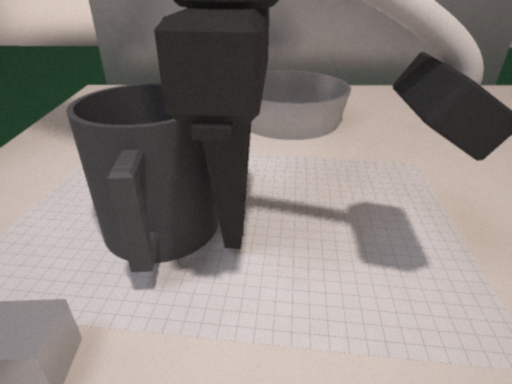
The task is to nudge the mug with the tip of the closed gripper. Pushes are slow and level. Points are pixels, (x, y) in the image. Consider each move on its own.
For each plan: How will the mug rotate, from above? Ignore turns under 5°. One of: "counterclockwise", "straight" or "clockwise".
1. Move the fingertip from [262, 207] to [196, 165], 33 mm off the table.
counterclockwise
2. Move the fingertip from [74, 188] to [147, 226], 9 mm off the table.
counterclockwise
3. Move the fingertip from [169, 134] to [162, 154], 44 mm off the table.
straight
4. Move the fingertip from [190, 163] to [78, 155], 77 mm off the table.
clockwise
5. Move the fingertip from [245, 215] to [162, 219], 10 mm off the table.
straight
